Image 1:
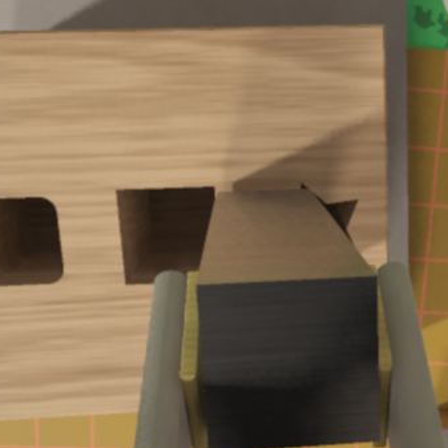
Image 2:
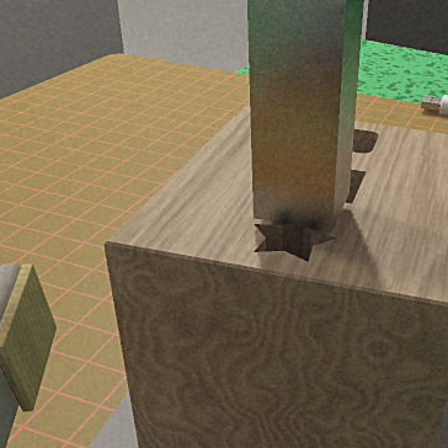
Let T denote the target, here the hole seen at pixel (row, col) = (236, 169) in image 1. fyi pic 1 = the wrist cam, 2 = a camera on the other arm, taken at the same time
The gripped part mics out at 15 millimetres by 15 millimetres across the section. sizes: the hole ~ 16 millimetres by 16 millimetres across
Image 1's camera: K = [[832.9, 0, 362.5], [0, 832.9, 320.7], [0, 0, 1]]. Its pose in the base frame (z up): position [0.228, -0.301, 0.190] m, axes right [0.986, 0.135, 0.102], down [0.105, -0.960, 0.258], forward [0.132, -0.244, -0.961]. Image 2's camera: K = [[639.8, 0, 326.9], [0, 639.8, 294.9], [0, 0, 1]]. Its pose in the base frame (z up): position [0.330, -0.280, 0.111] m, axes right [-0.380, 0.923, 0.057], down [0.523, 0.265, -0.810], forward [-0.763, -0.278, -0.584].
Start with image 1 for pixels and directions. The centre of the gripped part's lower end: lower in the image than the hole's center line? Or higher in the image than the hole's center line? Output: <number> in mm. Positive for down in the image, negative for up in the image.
-0.2
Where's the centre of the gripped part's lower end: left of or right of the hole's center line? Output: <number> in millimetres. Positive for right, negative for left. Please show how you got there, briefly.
Tip at [265, 235], hole at [169, 236]
Gap along the axis ≈ 2.2 mm
Pushed straight in, it lands at [265, 233]
Its miss has a component of 96.4 px right
Scale that way ≈ 6.04 px/mm
Offset = 96.4 / 6.04 = 16.0 mm
Final answer: 16.0
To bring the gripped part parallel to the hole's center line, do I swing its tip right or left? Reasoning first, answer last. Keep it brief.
Tip at [265, 235]
50 mm back along its center line: [280, 308]
If it were straight, that would be at [261, 309]
The difference has a component of 19.4 px right
At about 9.29 px/mm, that's 19.4 / 9.29 = 2.1 mm
Its rear end leans asin(2.1 / 50) = 2° that way, so its tip points left
Final answer: right
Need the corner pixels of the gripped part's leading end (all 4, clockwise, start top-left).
[216, 191], [309, 188], [312, 277], [222, 282]
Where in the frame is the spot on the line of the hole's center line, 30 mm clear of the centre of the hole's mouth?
[141, 272]
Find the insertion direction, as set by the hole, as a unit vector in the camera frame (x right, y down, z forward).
[-0.10, -0.26, 0.96]
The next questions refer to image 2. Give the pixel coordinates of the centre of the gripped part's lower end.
[303, 205]
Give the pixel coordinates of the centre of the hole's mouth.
[323, 181]
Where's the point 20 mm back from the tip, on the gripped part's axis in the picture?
[305, 104]
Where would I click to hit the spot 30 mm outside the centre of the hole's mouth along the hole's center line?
[331, 34]
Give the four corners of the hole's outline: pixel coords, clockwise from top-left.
[296, 161], [366, 171], [352, 203], [276, 191]
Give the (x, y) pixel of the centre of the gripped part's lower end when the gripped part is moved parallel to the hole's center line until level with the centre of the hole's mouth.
[302, 215]
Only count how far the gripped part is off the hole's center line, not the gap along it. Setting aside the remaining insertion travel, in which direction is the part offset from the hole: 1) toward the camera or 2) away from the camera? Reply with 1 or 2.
1
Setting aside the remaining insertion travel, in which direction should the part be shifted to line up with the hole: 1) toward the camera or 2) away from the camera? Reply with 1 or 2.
2
